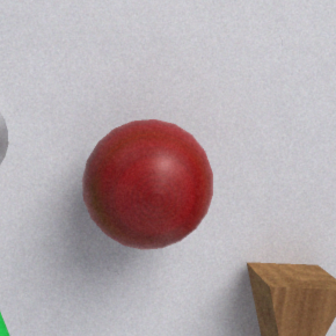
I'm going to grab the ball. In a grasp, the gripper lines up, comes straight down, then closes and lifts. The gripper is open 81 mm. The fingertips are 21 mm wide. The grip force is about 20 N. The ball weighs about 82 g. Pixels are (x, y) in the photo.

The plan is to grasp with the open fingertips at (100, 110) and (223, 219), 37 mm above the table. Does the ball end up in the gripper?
Yes.
